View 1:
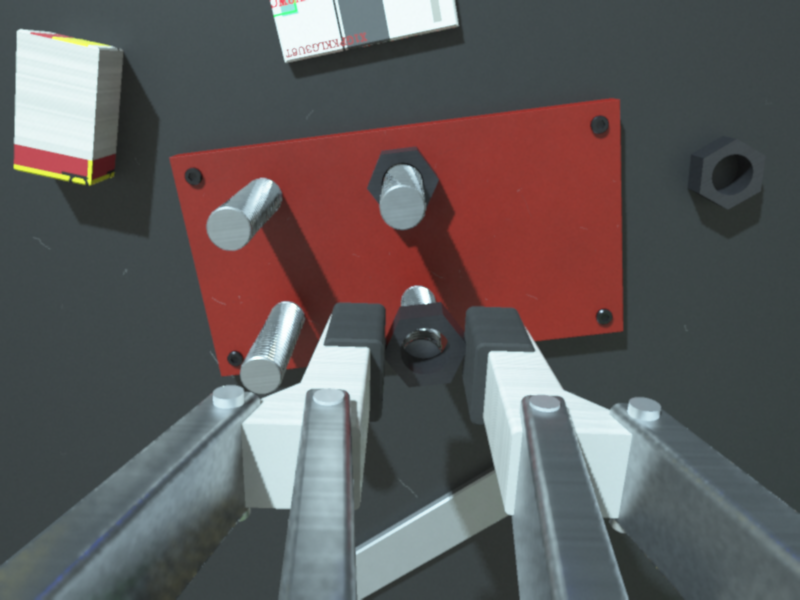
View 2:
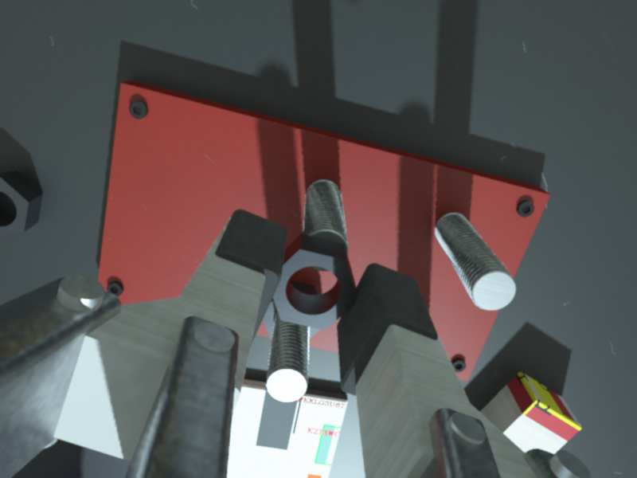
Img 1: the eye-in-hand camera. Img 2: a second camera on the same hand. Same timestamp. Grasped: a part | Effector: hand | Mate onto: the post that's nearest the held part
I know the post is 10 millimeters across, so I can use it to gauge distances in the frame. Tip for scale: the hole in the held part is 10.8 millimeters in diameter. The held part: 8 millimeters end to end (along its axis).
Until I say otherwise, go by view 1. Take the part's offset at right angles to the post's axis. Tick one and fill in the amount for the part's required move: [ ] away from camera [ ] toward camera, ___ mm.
Away from camera, 5.4 mm
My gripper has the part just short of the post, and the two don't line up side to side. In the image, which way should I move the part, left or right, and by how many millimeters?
Left, 1.0 mm
